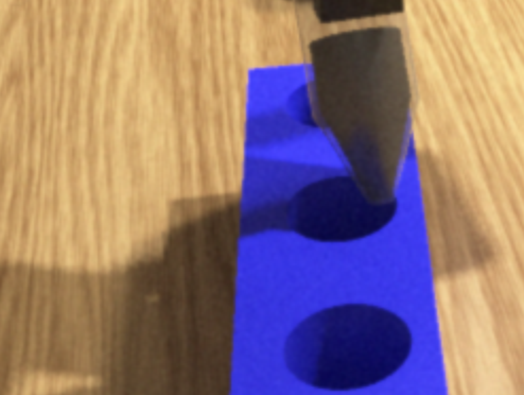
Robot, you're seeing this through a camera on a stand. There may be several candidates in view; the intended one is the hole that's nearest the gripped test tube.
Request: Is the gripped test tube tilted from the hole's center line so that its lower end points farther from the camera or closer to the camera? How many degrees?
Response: 20° closer
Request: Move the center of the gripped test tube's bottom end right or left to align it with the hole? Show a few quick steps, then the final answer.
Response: Lower end at (381, 200), hole at (341, 208)
Gap along the axis ≈ 1.3 mm
Pushed straight in, it lands at (382, 205)
Its miss has a component of 40.9 px right
Scale that way ≈ 4.08 px/mm
Offset = 40.9 / 4.08 = 10.0 mm
Final answer: left
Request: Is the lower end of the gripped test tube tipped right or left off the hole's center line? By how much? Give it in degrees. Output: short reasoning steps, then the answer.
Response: Lower end at (381, 200)
30 mm back along its center line: (362, 82)
If it were straight, that would be at (373, 96)
The difference has a component of 9.3 px left
At about 4.17 px/mm, that's 9.3 / 4.17 = 2.2 mm
Its top leans asin(2.2 / 30) = 4° that way, so its lower end points right
Final answer: 4° right
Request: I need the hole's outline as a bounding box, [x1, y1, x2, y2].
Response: [284, 175, 397, 242]
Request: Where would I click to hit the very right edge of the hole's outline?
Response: (397, 202)
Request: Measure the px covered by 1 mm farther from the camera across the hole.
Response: 2.4
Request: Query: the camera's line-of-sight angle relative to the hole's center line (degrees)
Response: 55
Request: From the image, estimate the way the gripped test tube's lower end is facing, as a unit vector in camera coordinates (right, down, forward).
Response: [0.15, 0.98, 0.11]
